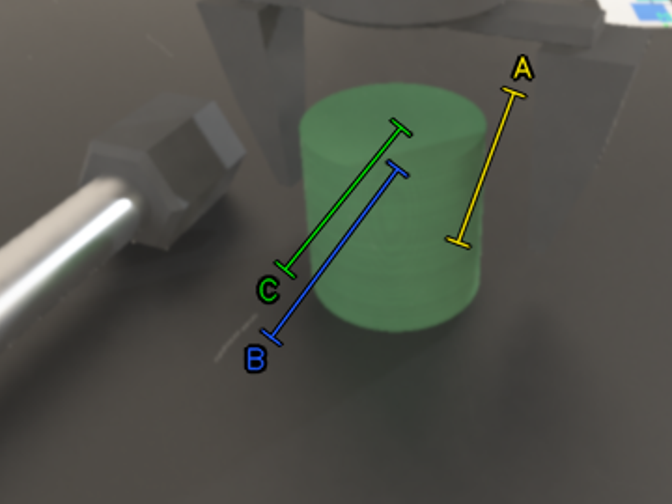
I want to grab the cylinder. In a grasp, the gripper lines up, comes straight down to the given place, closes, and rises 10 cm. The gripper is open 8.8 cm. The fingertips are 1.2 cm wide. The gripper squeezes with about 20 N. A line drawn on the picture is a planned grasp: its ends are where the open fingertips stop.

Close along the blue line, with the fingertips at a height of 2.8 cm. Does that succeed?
No
